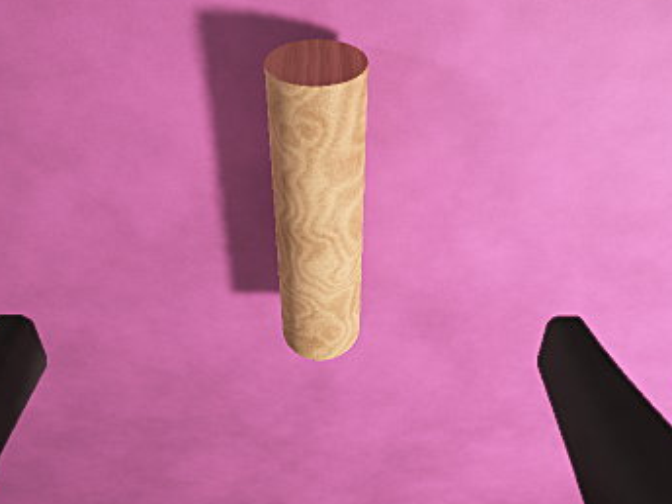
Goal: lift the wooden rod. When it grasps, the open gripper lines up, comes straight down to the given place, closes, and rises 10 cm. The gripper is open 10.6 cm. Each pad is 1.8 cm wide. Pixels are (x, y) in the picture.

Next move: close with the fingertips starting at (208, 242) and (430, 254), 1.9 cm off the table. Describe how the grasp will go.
It's held firmly, and lifts cleanly.
